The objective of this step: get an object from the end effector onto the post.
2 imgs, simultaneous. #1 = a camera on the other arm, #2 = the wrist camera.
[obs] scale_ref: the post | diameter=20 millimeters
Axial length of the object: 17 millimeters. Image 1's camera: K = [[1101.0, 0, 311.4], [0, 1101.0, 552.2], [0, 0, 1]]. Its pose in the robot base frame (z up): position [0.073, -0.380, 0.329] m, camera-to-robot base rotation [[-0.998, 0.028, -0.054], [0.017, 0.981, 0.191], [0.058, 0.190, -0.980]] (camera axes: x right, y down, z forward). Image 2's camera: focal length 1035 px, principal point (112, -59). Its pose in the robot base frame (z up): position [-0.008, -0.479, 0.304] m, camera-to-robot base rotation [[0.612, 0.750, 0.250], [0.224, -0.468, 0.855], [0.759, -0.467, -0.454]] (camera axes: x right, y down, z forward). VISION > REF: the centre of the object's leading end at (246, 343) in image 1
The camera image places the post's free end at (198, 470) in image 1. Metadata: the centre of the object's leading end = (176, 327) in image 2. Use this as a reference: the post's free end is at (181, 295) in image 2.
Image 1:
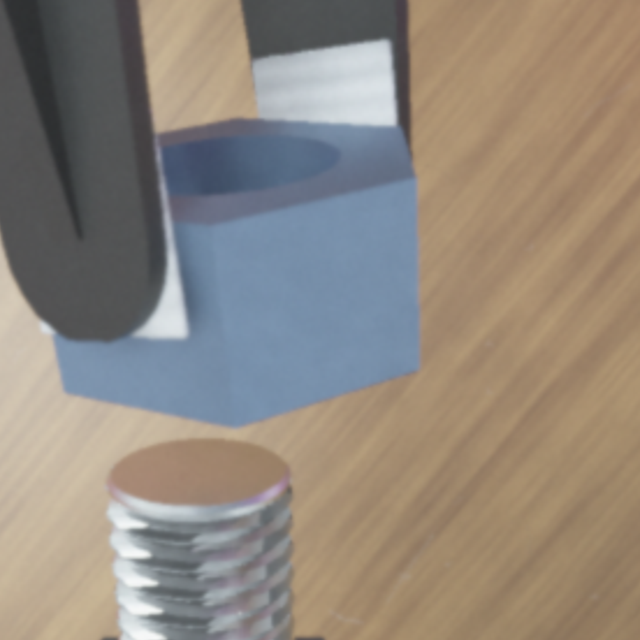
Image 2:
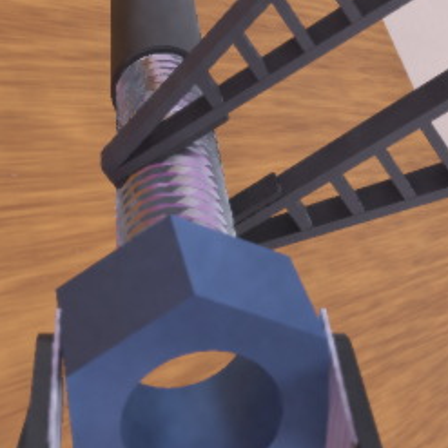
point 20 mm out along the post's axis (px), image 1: (189, 277)
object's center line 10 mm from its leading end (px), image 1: (234, 241)
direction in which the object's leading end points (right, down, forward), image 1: [0.07, 0.83, 0.55]
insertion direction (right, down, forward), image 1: [0.00, 0.89, 0.46]
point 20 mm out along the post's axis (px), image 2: (190, 391)
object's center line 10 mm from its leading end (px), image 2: (191, 379)
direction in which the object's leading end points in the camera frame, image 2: [-0.12, -0.31, 0.94]
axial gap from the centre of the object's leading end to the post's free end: 14 mm
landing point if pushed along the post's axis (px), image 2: (171, 265)
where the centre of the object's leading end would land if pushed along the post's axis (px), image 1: (249, 476)

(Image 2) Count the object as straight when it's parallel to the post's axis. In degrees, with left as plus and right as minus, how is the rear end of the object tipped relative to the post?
-7°

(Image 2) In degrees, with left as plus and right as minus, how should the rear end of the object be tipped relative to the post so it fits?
+7°

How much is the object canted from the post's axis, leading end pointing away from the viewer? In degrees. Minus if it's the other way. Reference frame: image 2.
-1

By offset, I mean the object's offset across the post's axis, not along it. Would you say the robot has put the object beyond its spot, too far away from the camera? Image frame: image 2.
No

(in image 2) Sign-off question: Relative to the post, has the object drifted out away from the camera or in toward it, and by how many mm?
In toward the camera, 6 mm

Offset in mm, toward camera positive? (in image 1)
2 mm

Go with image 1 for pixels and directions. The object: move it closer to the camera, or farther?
Farther

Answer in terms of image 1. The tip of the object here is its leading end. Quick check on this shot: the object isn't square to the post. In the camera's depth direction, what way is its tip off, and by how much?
Away from the camera, 5°
